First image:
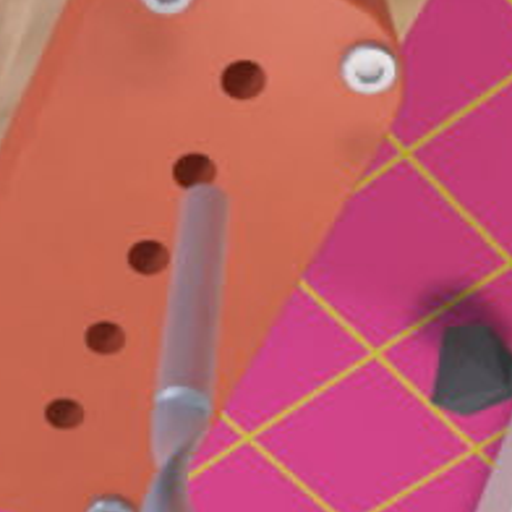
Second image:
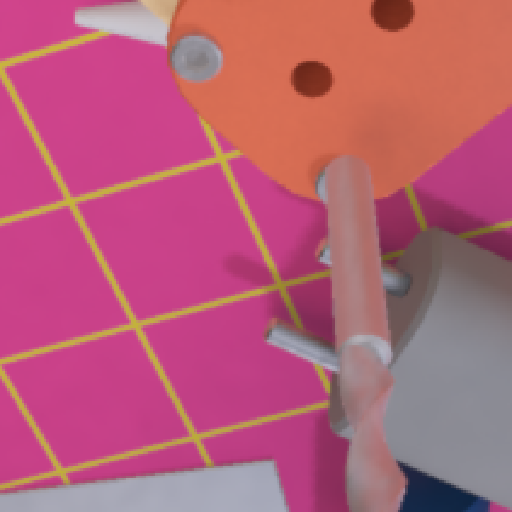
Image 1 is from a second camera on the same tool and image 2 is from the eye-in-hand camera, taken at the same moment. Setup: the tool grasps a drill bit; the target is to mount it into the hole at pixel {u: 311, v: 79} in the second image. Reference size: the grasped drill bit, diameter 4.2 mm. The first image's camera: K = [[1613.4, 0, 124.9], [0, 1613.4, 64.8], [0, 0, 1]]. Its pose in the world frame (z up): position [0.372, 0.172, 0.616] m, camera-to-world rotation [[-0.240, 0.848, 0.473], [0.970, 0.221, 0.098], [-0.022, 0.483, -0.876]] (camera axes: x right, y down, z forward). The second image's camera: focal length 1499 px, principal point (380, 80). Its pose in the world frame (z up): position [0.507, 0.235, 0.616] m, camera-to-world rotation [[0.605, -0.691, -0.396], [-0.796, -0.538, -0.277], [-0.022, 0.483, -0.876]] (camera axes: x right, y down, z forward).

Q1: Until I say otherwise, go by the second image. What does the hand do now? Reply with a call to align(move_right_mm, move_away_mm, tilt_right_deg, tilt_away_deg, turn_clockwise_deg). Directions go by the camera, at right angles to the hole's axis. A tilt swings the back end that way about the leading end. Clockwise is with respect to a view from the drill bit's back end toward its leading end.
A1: align(-4.3, 0.6, -5, 0, 0)
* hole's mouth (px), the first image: (243, 80)
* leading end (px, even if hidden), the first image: (205, 200)
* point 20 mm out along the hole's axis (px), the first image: (253, 197)
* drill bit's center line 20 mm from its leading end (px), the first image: (188, 355)
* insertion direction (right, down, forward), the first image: [0.02, -0.48, 0.88]
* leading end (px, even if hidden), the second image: (347, 172)
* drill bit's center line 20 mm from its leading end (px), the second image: (359, 308)
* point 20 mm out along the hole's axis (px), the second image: (298, 186)
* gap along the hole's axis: 1.78 cm
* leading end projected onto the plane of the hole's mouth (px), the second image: (354, 78)
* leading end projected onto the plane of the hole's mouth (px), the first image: (201, 96)
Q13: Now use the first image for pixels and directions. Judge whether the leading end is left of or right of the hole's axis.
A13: left
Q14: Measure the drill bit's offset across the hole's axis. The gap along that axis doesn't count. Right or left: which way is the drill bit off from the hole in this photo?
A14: It's off to the left.
